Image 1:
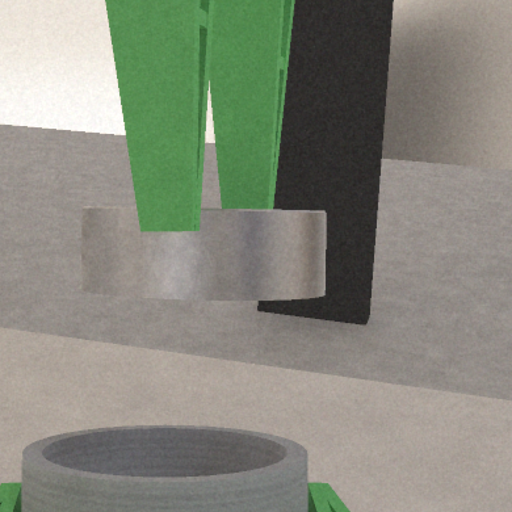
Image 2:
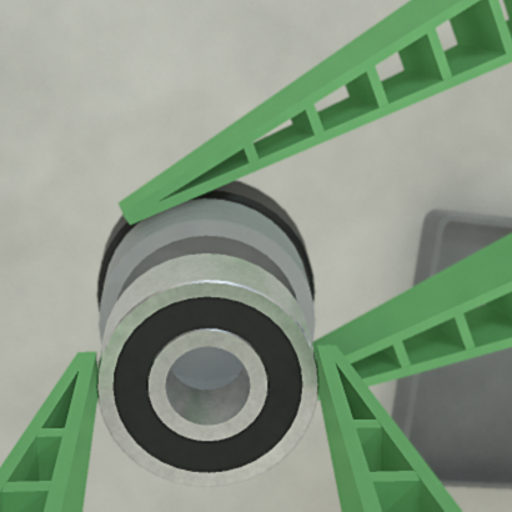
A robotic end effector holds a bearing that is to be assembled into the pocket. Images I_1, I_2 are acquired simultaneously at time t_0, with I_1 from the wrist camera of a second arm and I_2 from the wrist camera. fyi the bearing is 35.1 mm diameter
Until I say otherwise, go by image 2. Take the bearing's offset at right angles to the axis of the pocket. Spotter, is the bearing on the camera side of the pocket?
Yes

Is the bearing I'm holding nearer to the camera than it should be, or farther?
It's nearer than it should be.
